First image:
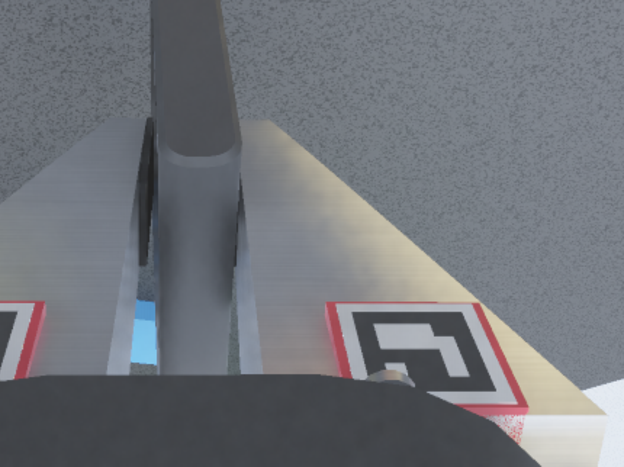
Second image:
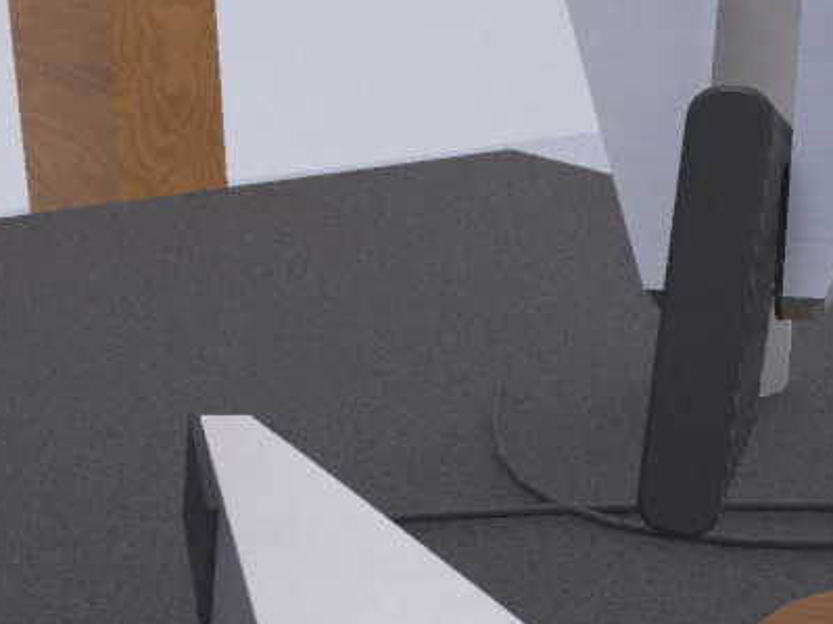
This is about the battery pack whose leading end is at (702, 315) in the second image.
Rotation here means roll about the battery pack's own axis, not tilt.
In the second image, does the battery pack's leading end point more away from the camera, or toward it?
Toward
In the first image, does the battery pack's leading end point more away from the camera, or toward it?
Away
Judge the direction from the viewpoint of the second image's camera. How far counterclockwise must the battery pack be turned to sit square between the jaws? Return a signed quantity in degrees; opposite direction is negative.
4
